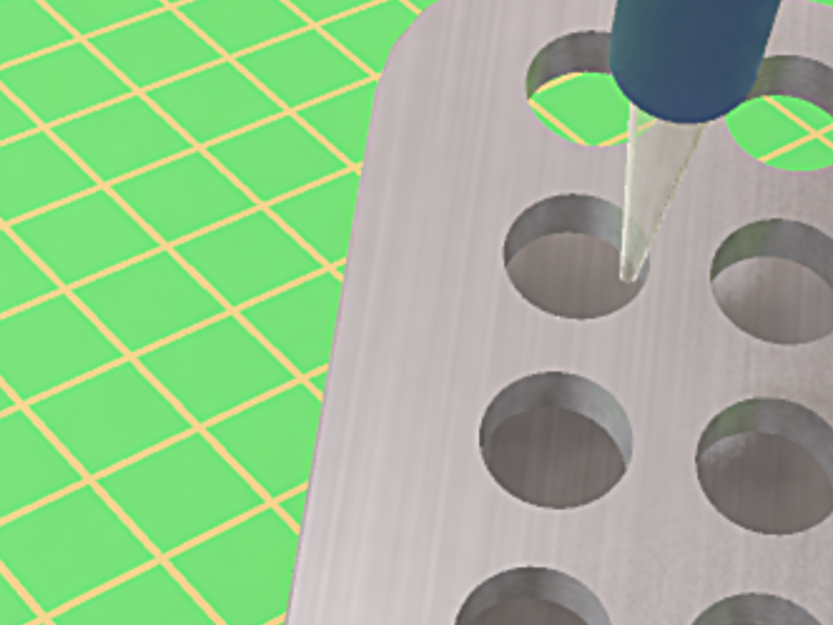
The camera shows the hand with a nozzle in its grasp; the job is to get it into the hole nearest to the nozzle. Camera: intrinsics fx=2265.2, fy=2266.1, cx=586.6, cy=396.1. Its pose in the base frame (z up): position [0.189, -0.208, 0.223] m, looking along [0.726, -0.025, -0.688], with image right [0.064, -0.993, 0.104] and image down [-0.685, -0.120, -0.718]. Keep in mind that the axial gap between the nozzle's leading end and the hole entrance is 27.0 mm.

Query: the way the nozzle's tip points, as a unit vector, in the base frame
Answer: [0.43, 0.02, -0.90]

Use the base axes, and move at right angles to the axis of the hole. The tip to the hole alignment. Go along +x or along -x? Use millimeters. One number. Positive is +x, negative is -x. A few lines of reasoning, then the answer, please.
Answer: Move right ≈ -3.9 mm, along [-0.05, -1.00, -0.02]
Move to the far side ≈ -2.3 mm, along [0.95, -0.05, 0.31]
x: -3.9 × -0.05 + -2.3 × 0.95 = -2.0 mm
So: -2.0

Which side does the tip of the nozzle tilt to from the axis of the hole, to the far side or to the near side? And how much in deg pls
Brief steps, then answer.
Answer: If it were straight, the nozzle would be seen about 32° from end-on
It's seen about 24° from end-on
Its tail end leans 32 - 24 = 8° to the near side, so its tip points to the far side
So: Far side, 8 degrees

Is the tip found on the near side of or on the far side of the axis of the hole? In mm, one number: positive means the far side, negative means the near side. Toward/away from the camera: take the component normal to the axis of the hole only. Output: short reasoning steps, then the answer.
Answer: Tip at (628, 275), hole at (556, 439)
Gap along the axis ≈ 27.0 mm
Pushed straight in, it lands at (601, 425)
Its miss has a component of 21.3 px to the far side
Scale that way ≈ 9.44 px/mm
Offset = 21.3 / 9.44 = 2.3 mm
So: 2.3

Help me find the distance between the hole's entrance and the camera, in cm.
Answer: 21.2 cm

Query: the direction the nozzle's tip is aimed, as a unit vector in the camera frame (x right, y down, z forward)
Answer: [-0.08, 0.35, 0.93]
